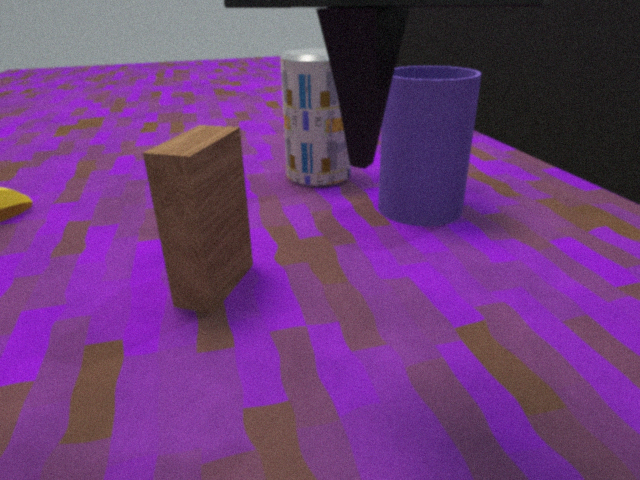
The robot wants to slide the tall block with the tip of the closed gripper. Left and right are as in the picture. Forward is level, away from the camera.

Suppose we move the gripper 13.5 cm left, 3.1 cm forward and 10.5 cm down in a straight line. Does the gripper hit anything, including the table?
Yes
